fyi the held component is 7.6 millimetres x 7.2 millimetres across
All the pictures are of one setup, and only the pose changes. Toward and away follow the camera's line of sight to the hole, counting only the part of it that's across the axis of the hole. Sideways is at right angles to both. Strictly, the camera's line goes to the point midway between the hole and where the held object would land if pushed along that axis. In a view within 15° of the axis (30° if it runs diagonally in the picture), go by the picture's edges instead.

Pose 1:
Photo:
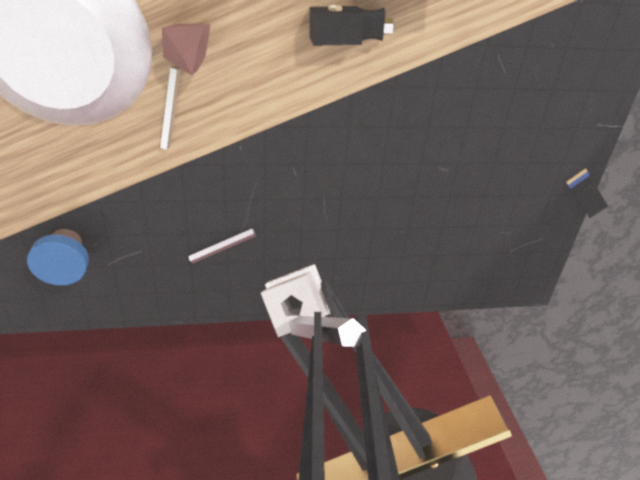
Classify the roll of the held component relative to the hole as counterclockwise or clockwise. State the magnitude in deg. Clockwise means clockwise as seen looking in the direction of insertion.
Clockwise, 9°

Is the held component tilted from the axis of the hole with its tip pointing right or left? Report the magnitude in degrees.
Left, 20°

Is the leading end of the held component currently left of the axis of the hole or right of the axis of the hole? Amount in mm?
Right, 3 mm
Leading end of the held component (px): (298, 326)

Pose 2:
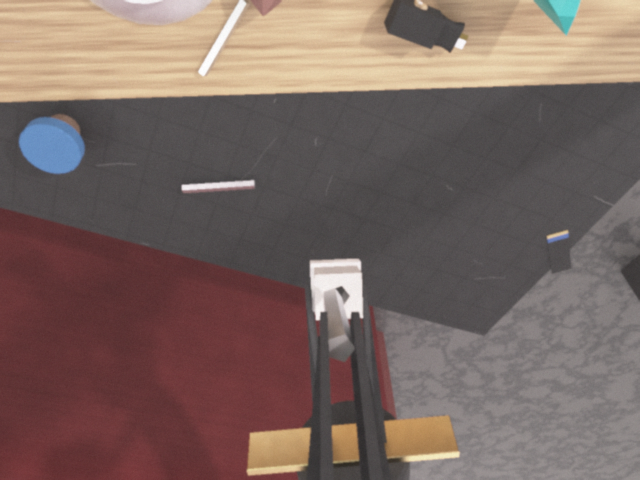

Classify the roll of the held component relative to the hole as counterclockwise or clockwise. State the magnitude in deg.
Clockwise, 3°

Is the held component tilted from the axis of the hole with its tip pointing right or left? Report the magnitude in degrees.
Right, 1°

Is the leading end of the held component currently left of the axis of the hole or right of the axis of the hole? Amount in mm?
Left, 3 mm
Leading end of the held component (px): (331, 297)

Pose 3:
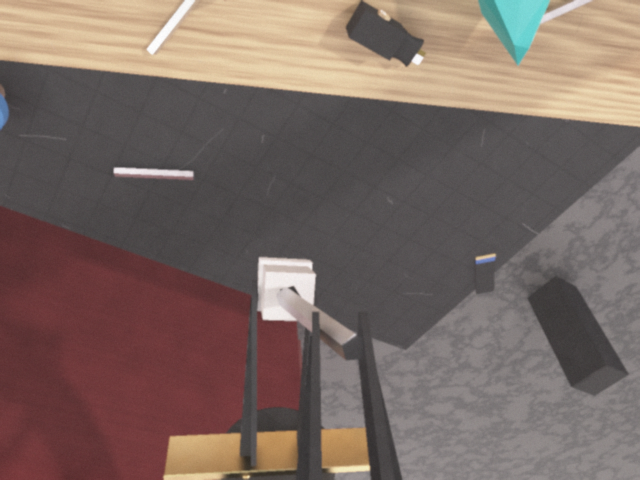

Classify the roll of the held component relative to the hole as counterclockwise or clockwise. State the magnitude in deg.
Counterclockwise, 21°

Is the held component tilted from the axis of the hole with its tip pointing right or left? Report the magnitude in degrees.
Left, 11°

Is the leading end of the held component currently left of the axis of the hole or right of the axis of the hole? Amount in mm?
Left, 2 mm
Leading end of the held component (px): (285, 296)

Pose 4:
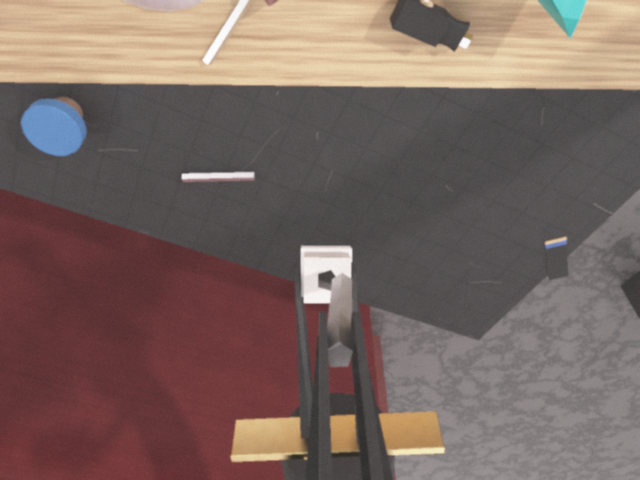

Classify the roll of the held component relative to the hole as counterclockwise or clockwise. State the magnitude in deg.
Counterclockwise, 20°

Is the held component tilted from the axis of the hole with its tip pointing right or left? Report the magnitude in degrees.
Right, 4°

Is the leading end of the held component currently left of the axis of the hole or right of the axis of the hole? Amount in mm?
Right, 5 mm
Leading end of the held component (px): (342, 282)

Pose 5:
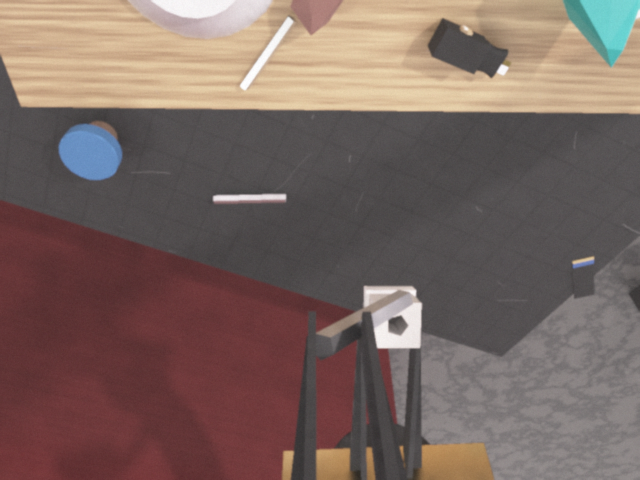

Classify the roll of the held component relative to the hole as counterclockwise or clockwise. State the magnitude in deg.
Clockwise, 23°

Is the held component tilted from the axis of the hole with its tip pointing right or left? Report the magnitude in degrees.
Right, 29°

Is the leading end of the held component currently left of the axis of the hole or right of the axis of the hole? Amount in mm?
0 mm
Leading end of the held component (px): (403, 299)

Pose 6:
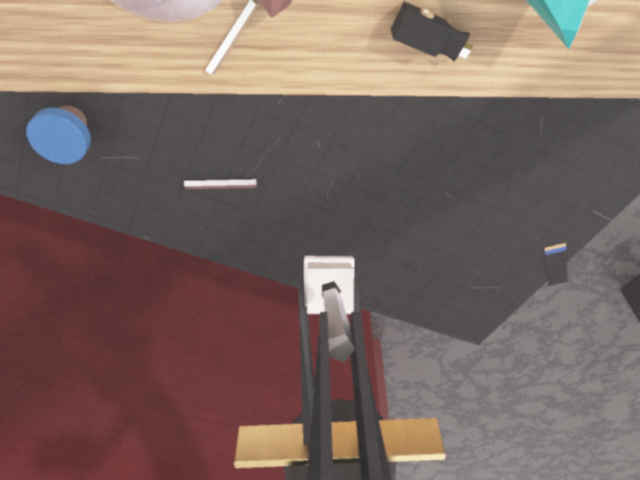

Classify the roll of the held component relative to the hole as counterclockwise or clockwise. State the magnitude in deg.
0°

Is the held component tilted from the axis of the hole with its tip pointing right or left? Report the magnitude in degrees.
0°

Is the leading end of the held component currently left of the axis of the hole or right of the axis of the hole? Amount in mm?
0 mm
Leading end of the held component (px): (331, 297)

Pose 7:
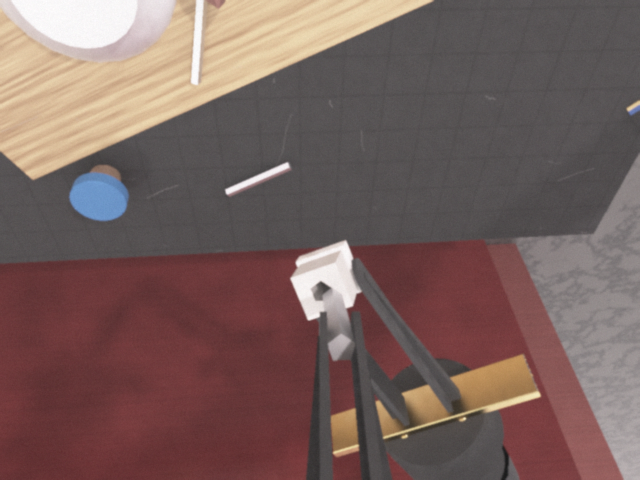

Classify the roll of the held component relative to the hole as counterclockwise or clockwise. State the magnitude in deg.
Clockwise, 1°

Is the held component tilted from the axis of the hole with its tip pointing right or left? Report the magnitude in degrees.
Left, 6°

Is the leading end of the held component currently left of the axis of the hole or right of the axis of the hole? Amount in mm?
Right, 5 mm
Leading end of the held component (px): (332, 297)

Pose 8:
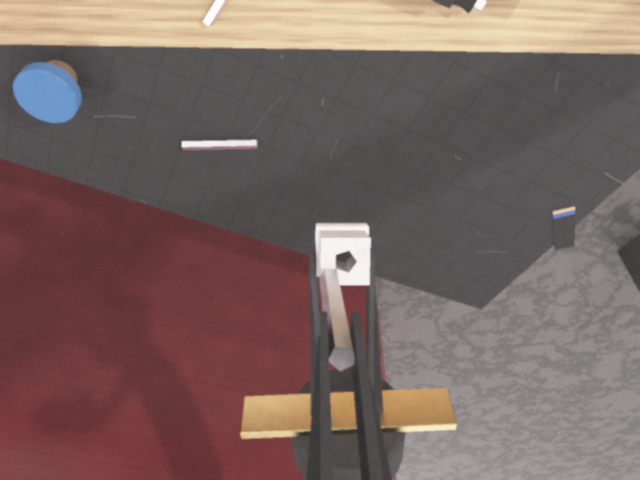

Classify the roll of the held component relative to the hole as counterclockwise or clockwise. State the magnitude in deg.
Clockwise, 24°

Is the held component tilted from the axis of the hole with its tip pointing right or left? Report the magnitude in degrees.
Left, 1°

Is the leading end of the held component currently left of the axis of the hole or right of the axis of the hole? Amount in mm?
Left, 6 mm
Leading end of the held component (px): (329, 276)
